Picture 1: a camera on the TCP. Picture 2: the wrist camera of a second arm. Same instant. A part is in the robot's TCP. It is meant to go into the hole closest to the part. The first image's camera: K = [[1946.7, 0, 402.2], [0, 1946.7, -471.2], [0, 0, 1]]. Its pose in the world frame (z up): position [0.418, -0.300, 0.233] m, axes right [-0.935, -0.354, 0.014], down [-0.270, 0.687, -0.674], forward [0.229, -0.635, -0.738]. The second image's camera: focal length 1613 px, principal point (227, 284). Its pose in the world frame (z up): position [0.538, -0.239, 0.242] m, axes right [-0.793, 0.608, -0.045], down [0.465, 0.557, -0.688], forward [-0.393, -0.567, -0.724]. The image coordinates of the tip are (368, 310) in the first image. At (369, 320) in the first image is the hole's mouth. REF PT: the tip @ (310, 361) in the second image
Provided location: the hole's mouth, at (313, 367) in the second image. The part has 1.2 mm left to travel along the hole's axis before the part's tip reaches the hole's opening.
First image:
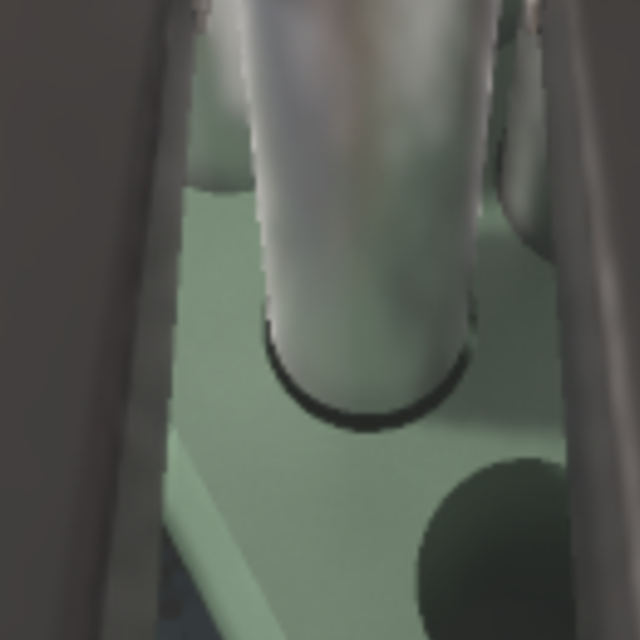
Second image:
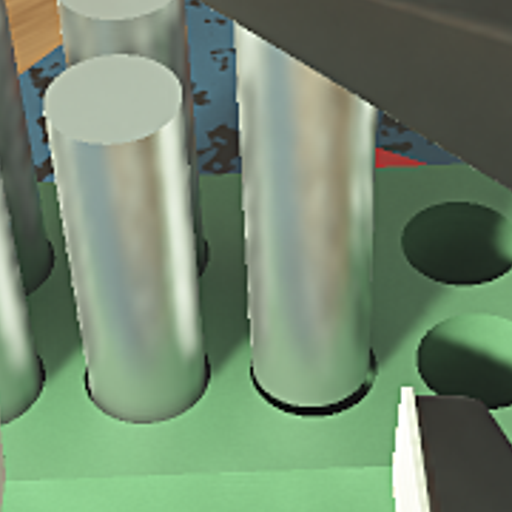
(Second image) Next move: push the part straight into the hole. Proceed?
Yes. It's lined up and straight, so slide it straight in.
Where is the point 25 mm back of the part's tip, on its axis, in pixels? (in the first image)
(368, 187)
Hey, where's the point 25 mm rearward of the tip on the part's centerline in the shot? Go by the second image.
(309, 239)
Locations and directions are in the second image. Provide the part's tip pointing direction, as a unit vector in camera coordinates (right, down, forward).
[0.05, 0.69, 0.73]
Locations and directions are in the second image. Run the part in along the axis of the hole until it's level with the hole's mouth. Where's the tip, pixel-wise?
(310, 366)
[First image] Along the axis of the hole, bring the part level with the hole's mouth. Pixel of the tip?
(368, 315)
